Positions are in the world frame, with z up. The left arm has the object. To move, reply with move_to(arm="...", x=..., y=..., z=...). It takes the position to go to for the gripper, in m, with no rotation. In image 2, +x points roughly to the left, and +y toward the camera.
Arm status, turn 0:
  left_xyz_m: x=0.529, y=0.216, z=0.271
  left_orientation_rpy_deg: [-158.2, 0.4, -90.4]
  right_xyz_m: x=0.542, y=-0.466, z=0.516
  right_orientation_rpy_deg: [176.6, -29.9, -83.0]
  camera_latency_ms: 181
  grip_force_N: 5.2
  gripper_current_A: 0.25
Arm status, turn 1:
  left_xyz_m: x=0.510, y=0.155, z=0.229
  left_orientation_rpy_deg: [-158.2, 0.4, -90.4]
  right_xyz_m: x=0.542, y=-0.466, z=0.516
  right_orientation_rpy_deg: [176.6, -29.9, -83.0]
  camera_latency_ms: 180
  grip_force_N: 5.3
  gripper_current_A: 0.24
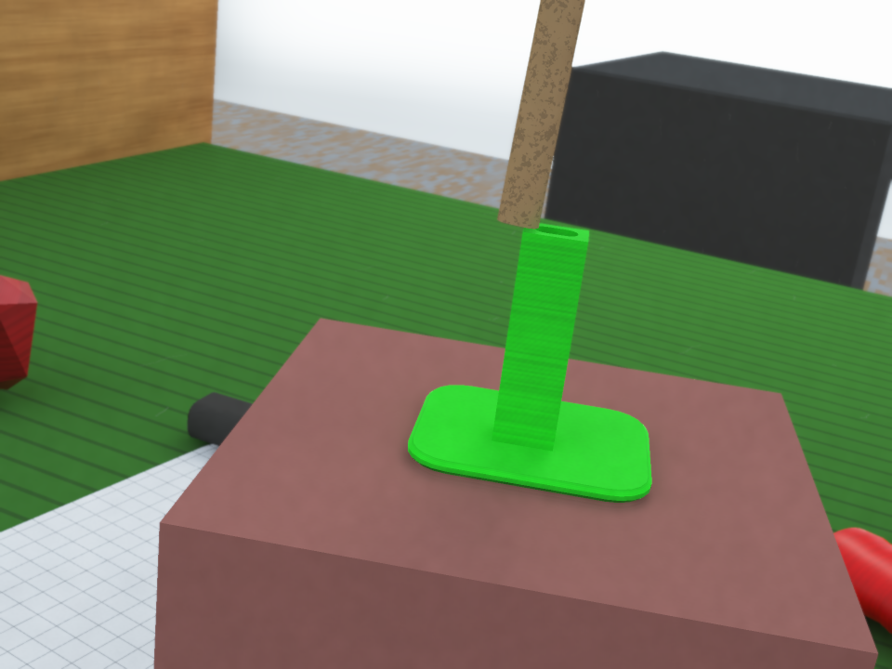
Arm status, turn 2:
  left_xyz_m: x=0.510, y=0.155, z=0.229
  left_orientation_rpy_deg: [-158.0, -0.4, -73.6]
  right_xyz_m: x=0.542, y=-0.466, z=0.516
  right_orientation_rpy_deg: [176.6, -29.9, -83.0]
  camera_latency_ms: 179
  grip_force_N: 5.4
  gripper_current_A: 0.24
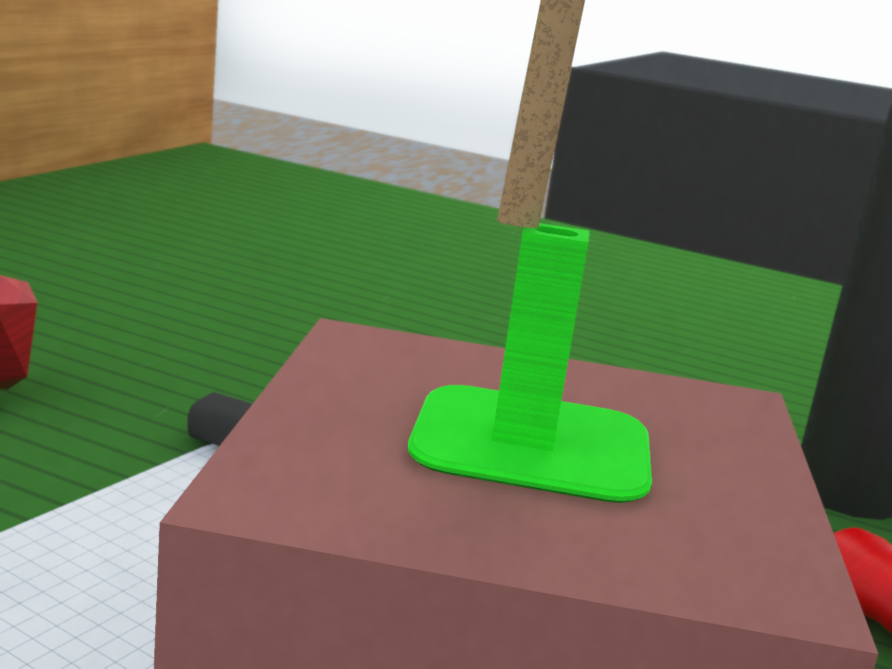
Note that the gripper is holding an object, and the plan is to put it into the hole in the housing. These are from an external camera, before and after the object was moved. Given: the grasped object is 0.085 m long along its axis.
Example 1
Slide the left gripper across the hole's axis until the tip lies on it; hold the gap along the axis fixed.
move_to(arm="left", x=0.503, y=0.155, z=0.229)
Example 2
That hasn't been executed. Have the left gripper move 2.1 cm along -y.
move_to(arm="left", x=0.510, y=0.134, z=0.229)
